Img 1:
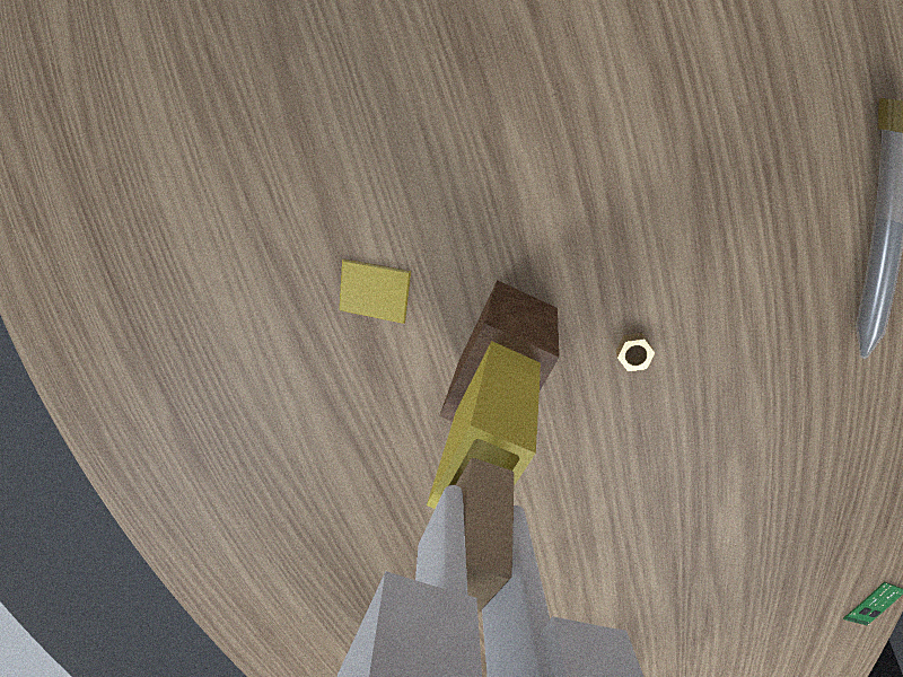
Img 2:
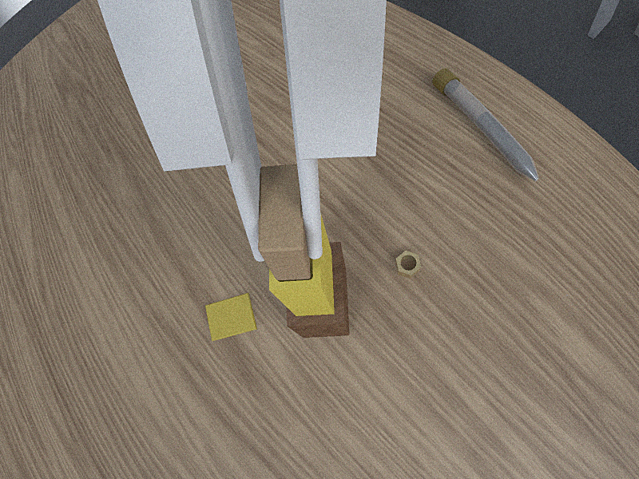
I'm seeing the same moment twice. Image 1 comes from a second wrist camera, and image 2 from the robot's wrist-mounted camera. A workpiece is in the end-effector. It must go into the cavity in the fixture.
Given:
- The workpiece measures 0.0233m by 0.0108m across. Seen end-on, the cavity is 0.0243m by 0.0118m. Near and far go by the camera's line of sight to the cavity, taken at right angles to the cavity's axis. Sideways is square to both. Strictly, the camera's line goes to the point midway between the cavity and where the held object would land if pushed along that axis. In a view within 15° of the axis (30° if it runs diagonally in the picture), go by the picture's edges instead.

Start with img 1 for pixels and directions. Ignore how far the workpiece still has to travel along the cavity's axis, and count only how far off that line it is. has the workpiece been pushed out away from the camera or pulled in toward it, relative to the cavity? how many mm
pushed out away from the camera, 1.1 mm
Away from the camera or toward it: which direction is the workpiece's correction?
Toward the camera.
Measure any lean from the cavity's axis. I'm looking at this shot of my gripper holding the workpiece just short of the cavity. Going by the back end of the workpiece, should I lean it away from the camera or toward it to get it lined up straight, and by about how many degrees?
Toward the camera, 4°
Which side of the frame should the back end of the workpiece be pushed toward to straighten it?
Left
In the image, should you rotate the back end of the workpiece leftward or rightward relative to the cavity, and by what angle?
Leftward, 5°
